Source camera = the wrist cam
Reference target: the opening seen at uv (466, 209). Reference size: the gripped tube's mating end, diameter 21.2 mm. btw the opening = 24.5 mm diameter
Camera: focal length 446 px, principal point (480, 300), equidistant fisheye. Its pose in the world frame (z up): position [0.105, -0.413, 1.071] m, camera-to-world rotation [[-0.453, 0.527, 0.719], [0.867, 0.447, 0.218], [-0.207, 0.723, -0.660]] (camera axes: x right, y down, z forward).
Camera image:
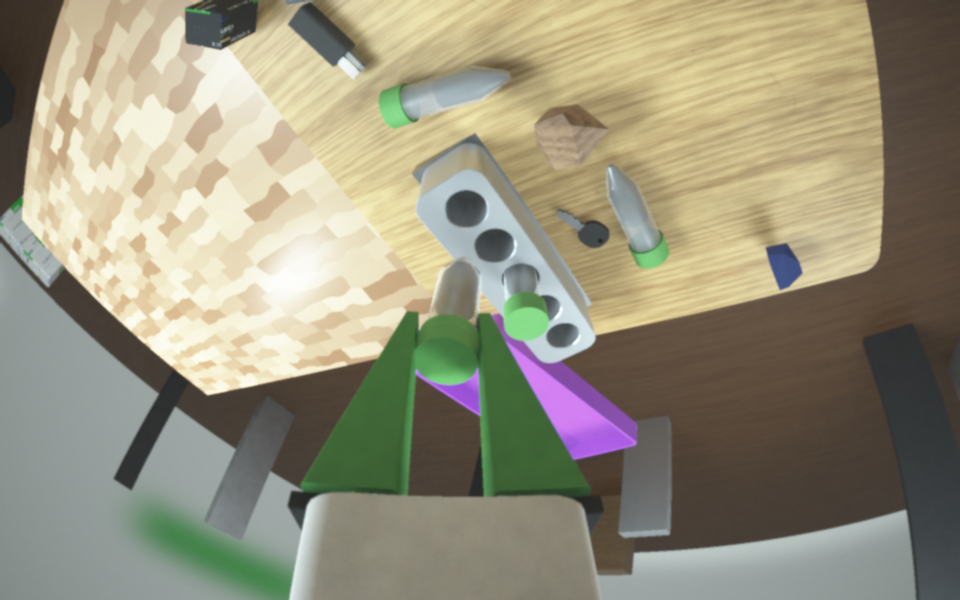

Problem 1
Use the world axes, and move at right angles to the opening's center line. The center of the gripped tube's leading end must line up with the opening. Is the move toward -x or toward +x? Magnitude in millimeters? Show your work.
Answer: Move to the right ≈ 0.5 mm, along [-0.41, 0.89, -0.21]
Move further from the camera ≈ -11.2 mm, along [0.88, 0.45, 0.16]
x: 0.5 × -0.41 + -11.2 × 0.88 = -10.1 mm
Answer: 10.1 mm -x
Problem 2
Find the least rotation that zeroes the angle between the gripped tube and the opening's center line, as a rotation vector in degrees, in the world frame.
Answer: [-5, 0, -1]
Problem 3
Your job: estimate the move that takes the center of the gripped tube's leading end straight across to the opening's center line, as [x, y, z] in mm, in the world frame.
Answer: [-10.0, -4.5, -1.8]
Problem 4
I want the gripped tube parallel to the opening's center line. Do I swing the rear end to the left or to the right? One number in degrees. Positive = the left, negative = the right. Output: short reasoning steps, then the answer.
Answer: Tip at (464, 259)
50 mm back along its center line: (453, 319)
If it were straight, that would be at (462, 323)
The difference has a component of 9.3 px to the left
At about 2.3 px/mm, that's 9.3 / 2.3 = 4.0 mm
Its rear end leans asin(4.0 / 50) = 5° that way, so its tip points to the right
Answer: -5
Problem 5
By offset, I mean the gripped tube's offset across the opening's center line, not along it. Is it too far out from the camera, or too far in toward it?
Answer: Too far out from the camera, 11.2 mm.
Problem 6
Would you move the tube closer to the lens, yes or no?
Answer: Yes
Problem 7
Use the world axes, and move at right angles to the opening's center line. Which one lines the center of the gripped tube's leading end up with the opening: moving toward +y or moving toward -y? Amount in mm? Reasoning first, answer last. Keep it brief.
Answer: Move to the right ≈ 0.5 mm, along [-0.41, 0.89, -0.21]
Move further from the camera ≈ -11.2 mm, along [0.88, 0.45, 0.16]
y: 0.5 × 0.89 + -11.2 × 0.45 = -4.6 mm
Answer: 4.6 mm -y
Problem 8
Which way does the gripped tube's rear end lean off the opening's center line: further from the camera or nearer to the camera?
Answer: nearer
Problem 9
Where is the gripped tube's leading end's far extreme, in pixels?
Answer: (463, 263)
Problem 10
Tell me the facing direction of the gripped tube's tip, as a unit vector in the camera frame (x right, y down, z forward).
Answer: [0.07, -0.59, 0.80]
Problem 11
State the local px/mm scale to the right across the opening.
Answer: 1.7
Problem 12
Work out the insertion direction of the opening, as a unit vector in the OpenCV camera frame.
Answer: [-0.01, -0.63, 0.78]
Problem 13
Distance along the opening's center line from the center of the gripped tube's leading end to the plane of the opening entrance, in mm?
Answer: 35.0 mm
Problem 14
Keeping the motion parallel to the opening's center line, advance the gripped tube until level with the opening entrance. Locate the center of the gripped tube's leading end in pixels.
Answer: (465, 226)
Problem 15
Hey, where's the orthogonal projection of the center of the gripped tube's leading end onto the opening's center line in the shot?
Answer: (465, 241)
